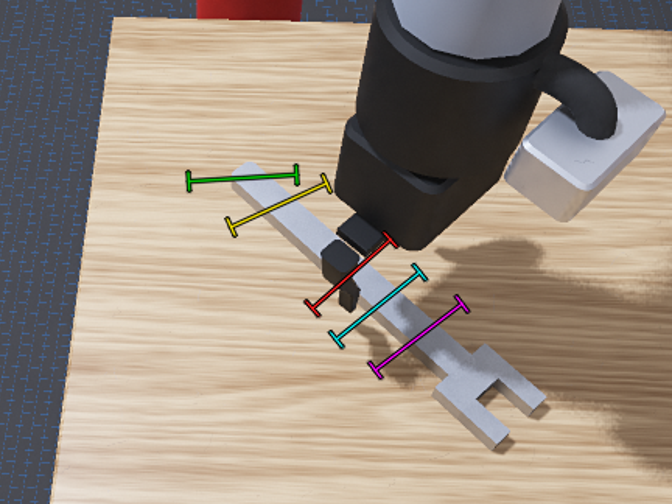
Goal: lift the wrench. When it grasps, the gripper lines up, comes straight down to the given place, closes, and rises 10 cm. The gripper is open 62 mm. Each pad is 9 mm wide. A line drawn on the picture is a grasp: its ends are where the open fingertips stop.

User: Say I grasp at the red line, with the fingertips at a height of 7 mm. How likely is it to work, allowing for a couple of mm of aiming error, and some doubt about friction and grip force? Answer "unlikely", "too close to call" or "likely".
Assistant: likely
